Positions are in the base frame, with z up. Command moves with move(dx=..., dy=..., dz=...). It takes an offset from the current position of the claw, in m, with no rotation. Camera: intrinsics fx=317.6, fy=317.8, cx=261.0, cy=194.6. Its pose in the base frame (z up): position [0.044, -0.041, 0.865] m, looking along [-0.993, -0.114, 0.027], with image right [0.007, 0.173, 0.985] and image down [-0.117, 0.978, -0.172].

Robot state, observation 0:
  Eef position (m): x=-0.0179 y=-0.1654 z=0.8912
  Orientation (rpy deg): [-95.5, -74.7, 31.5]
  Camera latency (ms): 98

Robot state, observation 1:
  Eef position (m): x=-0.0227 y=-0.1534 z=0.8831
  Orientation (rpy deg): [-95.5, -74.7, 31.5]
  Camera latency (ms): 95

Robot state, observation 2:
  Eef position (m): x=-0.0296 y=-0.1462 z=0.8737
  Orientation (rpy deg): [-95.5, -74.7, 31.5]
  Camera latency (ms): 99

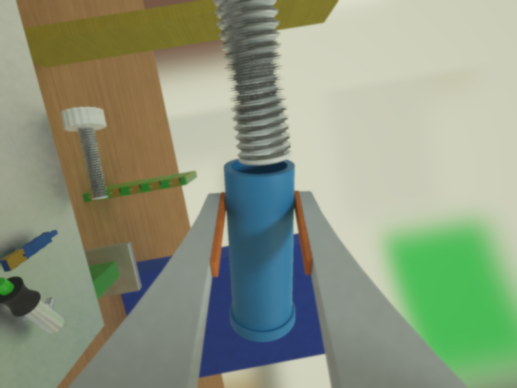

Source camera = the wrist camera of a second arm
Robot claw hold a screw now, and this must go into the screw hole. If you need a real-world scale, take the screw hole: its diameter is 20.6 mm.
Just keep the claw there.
move(dx=0.0000, dy=0.0000, dz=0.0000)
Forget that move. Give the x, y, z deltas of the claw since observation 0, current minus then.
x=-0.0117 y=0.0192 z=-0.0175
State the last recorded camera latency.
99 ms
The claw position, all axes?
x=-0.0296 y=-0.1462 z=0.8737
